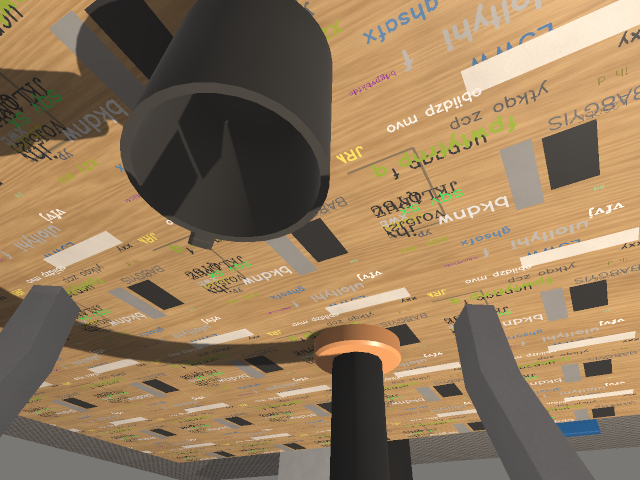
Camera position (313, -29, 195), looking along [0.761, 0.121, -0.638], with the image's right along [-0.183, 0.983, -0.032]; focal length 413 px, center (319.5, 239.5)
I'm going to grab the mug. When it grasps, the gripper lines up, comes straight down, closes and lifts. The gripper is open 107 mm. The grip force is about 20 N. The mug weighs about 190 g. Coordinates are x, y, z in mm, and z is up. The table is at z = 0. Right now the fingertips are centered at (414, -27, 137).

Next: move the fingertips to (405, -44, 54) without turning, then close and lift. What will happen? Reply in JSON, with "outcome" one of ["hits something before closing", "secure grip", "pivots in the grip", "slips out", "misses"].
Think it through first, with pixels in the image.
Open fingertips: (107, 92) and (387, 105)
Their height above the table: 54 mm
Way in: clear.
The fingers overlap it by 26 mm from their tips.
Width at the pads: 71 mm
Once gripped, the pads press on it about 20° from head-on.
Weight: about 190 g
Center of mass: (242, 118), 22 mm horizontally from the middle of where it's gripped
The pads can hold that.
Answer: {"outcome": "secure grip"}

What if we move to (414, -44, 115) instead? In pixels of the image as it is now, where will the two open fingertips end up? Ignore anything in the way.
(42, 230) and (394, 246)

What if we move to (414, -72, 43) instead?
(50, 86) and (312, 98)

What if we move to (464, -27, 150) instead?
(94, 405) and (403, 418)

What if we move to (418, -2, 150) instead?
(152, 358) and (548, 376)

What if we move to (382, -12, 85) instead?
(165, 102) and (520, 118)

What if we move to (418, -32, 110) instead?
(94, 230) and (423, 245)
